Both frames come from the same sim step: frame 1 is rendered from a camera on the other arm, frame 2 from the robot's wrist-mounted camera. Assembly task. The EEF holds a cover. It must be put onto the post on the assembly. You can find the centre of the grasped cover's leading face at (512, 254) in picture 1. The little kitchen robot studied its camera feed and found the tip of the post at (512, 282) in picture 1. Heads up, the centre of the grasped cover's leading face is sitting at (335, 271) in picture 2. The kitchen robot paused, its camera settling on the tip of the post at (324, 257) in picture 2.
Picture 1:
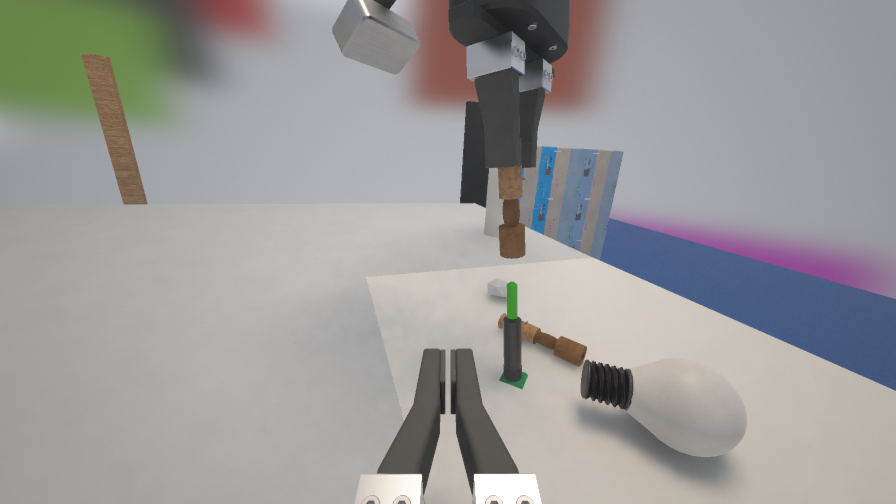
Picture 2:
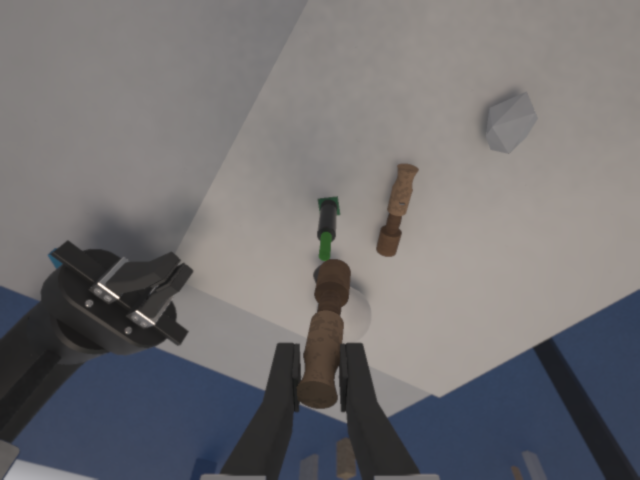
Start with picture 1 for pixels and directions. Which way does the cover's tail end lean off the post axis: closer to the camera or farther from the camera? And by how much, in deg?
closer, 4°
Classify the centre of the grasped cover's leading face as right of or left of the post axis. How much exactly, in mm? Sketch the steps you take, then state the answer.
Leading end at (512, 254), post at (512, 282)
Gap along the axis ≈ 18.8 mm
Pushed straight on, it lands at (512, 278)
Its miss has a component of 0.8 px right
Scale that way ≈ 1.4 px/mm
Offset = 0.8 / 1.4 = 0.6 mm
So: right, 0.6 mm
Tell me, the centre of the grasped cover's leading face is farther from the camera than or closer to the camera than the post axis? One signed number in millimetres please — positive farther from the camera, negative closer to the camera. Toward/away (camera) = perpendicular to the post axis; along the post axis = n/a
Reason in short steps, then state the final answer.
Picture 1: leading end at (512, 254), post at (512, 282)
Picture 2: leading end at (335, 271), post at (324, 257)
Let g be the gap along the axis, d the offset away from picture 1's camera, and s the offset to the right in picture 1
s ≈ 0.6 mm
In picture 1 it looks 20.3 mm out along the axis: 0.93 g + 0.36 d = 20.3
In picture 2 it looks 6.9 mm across the axis (right is positive): 0.88 d + 0.48 s = 6.9
Solving: g = 18.9 mm, d = 7.5 mm
So: 7.5
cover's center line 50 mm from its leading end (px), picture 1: (510, 184)
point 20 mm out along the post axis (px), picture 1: (511, 255)
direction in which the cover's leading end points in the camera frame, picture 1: [0.10, 0.94, 0.31]
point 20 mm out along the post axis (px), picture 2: (322, 276)
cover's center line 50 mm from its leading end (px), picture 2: (325, 337)
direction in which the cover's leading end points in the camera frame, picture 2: [0.13, -0.49, 0.86]
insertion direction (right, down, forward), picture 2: [0.06, -0.49, 0.87]
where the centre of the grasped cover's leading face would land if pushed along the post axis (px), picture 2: (335, 254)
